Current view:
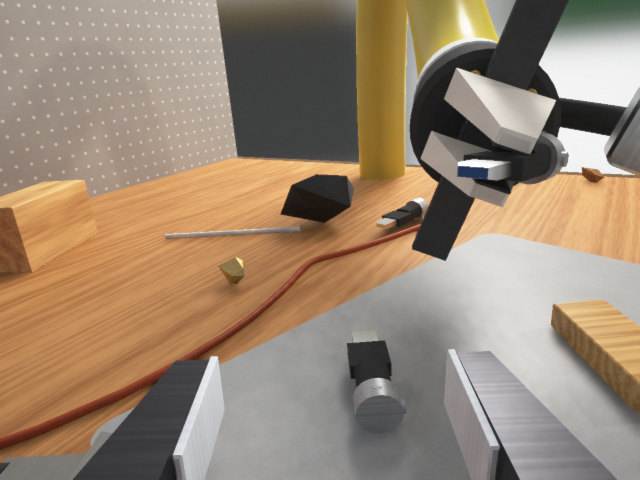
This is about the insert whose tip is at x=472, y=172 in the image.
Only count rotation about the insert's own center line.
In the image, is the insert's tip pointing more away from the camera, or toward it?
Toward
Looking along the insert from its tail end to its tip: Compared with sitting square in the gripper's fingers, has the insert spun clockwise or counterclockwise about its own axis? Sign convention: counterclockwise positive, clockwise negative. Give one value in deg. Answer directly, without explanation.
-21
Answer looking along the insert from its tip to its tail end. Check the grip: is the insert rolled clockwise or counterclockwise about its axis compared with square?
Counterclockwise
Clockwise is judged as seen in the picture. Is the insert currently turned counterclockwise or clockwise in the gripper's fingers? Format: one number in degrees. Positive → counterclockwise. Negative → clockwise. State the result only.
21
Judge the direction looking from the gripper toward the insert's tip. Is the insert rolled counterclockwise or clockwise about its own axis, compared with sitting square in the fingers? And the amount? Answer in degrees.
Clockwise, 21°
